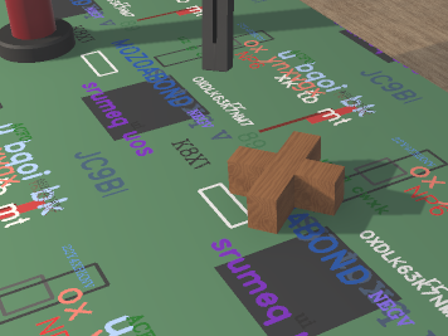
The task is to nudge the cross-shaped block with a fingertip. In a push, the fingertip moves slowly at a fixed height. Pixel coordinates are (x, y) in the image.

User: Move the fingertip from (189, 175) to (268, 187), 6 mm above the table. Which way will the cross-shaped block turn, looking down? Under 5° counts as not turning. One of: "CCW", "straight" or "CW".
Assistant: straight
